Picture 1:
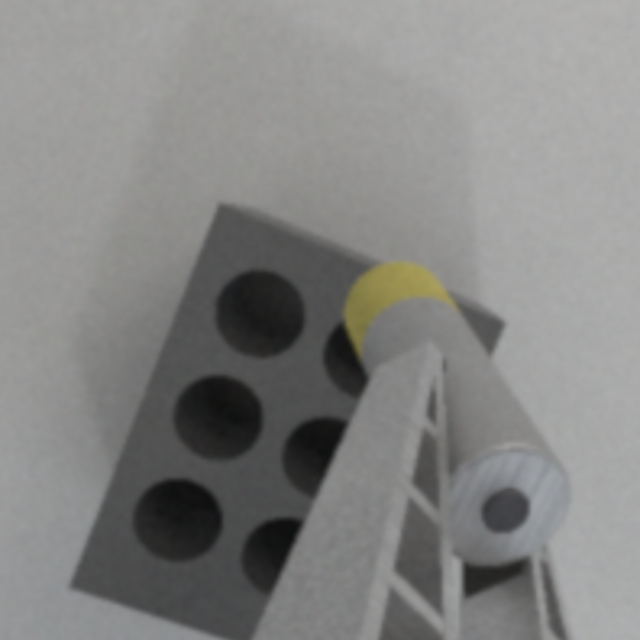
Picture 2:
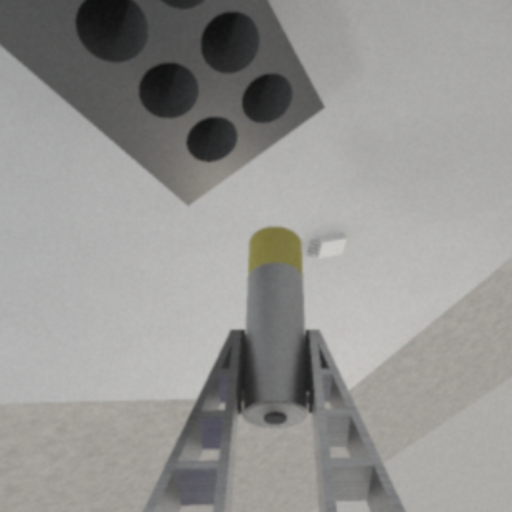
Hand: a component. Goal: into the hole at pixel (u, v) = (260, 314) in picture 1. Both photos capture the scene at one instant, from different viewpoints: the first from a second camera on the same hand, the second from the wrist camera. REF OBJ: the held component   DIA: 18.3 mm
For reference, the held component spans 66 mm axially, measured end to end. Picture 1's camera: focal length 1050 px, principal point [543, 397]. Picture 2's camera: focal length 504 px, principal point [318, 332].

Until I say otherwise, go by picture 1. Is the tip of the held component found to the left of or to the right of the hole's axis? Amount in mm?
Right, 28 mm
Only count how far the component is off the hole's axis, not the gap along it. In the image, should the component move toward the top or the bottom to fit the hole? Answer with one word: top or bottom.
bottom
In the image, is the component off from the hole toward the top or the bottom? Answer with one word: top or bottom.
top
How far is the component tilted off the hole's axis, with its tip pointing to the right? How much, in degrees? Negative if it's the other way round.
-11
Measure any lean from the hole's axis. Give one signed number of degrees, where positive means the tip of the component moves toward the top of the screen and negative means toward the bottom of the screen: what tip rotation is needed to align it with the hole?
-18
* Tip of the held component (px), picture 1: [395, 309]
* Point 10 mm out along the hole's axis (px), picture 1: [255, 318]
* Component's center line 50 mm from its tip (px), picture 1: [472, 449]
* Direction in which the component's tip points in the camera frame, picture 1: [-0.33, -0.46, 0.83]
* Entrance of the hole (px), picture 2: [267, 99]
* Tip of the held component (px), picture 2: [275, 244]
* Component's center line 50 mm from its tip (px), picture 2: [275, 369]
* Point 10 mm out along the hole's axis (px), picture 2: [277, 116]
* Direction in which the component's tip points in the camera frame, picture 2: [-0.05, -0.83, 0.55]
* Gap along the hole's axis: 43 mm
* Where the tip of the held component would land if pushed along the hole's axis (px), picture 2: [234, 164]
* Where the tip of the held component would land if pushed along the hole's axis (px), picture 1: [391, 293]
